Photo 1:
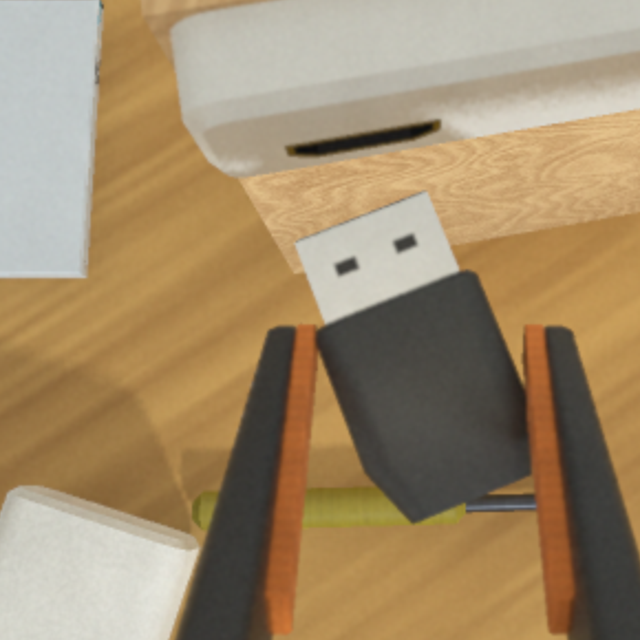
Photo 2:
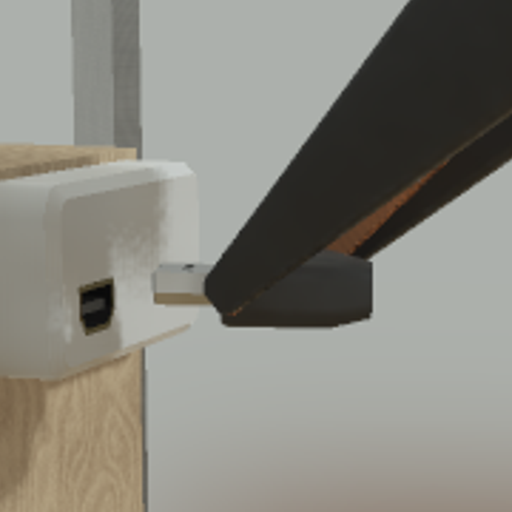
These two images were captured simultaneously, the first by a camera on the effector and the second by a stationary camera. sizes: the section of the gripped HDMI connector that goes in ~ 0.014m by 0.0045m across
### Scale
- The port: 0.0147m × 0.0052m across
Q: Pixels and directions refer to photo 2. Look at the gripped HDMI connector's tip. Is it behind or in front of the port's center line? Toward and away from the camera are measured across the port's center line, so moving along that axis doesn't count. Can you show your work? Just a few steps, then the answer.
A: Photo 2: tip at (156, 284), port at (97, 306)
Photo 1: tip at (361, 219), port at (364, 140)
Let g be the gap along the axis, d the offset away from photo 2's camera, and s the offset downward in photo 2
s ≈ -3.4 mm
In photo 2 it looks 7.9 mm out along the axis: 0.96 g + 0.29 d = 7.9
In photo 1 it looks -1.7 mm across the axis (right is positive): 0.99 d - 0.1 s = -1.7
Solving: g = 8.9 mm, d = -2.1 mm
Answer: in front

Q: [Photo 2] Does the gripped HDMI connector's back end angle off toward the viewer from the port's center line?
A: no
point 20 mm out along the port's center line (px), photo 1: (397, 329)
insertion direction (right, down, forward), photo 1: [-0.18, -0.95, 0.25]
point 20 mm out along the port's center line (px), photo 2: (239, 312)
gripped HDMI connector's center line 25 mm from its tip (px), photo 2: (341, 289)
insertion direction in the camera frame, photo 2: [-0.99, -0.07, 0.13]
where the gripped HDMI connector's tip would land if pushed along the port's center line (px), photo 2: (92, 281)
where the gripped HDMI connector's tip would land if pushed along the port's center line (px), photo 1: (346, 134)
